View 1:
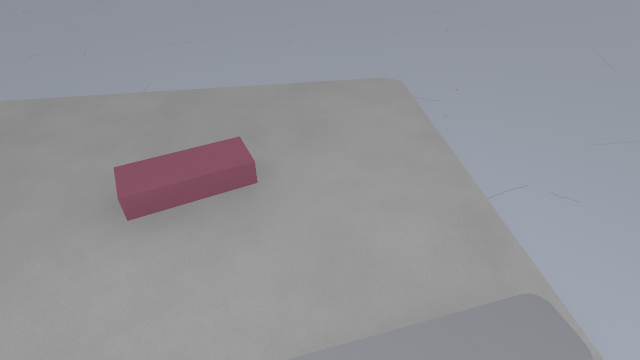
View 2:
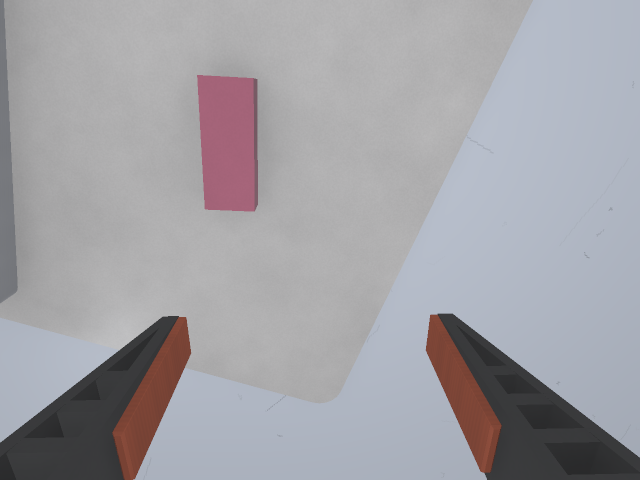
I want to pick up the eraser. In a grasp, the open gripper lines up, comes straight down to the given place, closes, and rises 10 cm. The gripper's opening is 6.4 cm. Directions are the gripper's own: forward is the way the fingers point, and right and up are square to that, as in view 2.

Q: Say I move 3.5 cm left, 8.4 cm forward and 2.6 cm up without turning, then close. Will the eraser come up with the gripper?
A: Yes.

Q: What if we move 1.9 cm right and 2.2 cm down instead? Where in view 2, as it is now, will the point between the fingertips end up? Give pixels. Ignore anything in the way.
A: (375, 397)

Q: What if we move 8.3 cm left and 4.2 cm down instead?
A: (36, 453)

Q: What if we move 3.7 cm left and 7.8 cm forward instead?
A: (228, 234)

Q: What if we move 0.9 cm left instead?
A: (274, 333)
